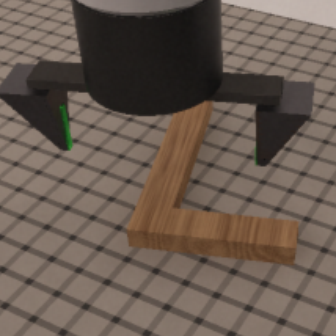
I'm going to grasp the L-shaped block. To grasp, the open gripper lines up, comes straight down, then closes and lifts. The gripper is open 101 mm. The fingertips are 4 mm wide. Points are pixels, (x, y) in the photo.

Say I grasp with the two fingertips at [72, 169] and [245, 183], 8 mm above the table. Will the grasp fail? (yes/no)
no
